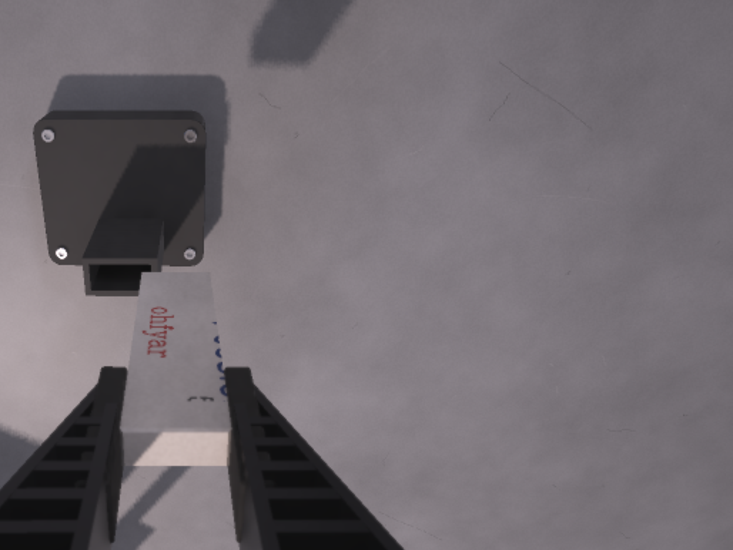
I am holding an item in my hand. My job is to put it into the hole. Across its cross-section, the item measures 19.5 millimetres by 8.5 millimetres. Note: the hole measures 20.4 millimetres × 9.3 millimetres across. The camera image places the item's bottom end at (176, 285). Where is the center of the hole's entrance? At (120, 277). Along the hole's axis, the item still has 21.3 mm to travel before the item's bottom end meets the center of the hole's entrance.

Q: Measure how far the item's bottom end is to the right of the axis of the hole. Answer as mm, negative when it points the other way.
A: 17.2
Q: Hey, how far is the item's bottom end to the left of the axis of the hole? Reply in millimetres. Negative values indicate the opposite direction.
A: -17.2
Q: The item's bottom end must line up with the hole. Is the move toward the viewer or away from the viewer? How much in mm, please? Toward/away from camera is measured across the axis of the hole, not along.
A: Away, 10.7 mm
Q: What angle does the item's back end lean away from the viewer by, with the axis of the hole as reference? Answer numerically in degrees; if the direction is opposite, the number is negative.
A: -3
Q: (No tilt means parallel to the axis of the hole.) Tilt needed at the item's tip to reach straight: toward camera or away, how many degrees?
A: Toward, 3°
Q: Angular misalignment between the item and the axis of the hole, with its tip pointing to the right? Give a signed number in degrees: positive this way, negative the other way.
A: -1
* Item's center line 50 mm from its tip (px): (175, 371)
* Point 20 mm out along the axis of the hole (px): (113, 304)
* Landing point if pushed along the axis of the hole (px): (177, 257)
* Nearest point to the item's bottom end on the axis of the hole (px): (112, 306)
